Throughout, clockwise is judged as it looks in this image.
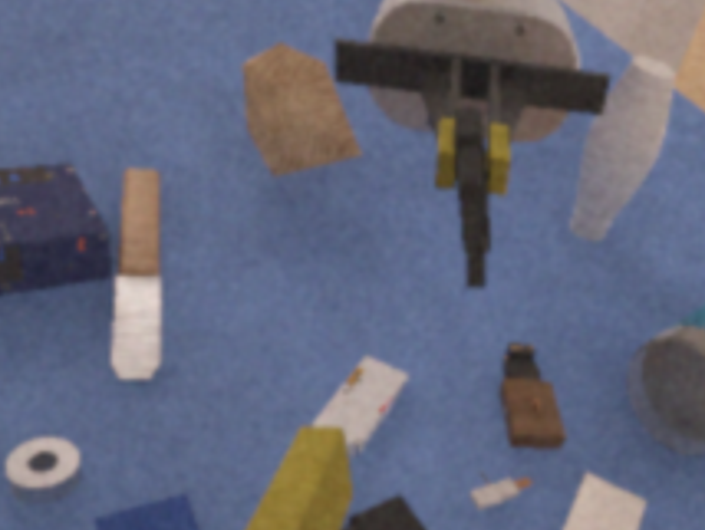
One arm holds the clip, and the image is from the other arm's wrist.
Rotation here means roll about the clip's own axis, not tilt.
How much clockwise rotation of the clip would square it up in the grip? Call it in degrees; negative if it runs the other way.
10
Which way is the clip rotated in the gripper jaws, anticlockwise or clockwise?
anticlockwise
